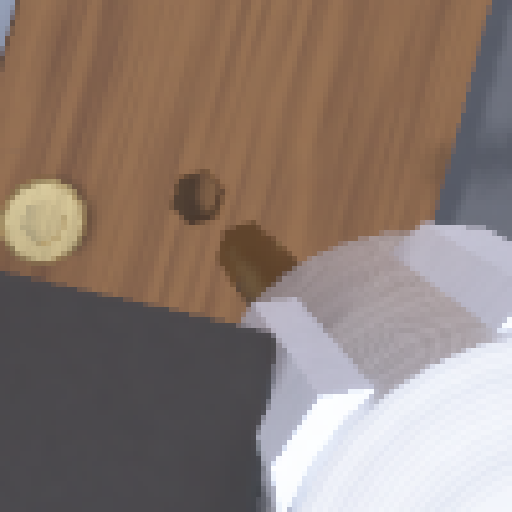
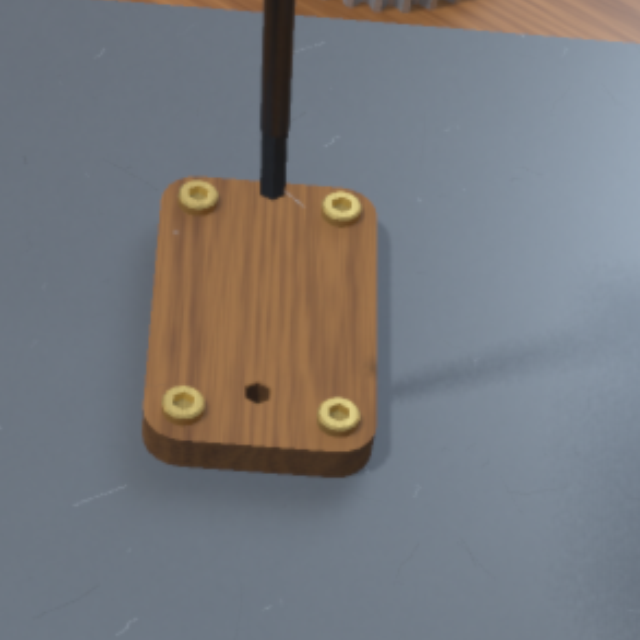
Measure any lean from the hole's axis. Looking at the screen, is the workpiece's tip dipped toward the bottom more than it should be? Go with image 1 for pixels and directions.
Yes

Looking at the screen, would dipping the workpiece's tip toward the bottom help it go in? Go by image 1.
No

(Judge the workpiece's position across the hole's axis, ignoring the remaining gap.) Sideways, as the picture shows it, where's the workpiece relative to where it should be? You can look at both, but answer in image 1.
Too far left

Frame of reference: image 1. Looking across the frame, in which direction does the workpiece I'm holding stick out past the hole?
To the left.

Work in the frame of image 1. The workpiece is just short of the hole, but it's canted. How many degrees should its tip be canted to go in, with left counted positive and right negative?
+3°

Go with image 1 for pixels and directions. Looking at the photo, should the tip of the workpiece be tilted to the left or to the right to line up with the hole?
To the left.
